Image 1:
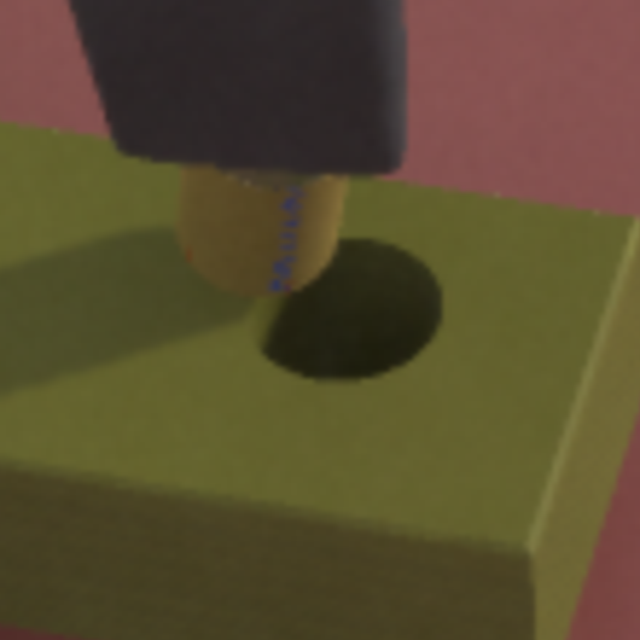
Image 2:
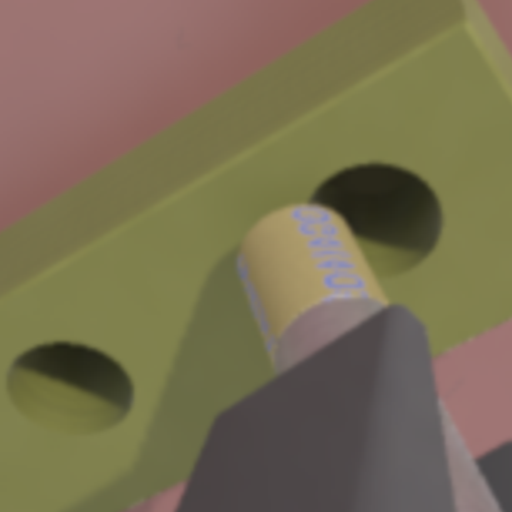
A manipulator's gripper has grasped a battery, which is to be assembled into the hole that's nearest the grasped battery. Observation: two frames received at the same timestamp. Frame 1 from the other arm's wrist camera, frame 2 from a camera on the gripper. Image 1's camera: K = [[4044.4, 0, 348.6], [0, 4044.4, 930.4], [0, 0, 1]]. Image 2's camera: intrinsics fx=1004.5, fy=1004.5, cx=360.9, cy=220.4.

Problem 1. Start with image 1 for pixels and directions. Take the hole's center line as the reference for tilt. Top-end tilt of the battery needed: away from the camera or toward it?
The top end needs tilting 14° away from the camera.
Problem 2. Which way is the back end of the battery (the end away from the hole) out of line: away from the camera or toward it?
Toward it
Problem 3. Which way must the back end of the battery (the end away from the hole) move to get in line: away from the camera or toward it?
Away from the camera
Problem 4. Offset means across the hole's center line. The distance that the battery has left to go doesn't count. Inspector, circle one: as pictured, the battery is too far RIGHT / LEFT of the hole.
Left
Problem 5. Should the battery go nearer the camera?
Yes
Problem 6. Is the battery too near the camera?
No
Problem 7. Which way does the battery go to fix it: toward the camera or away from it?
Toward the camera, 5.1 mm.
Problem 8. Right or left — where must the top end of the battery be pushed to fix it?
It must be pushed to the left.
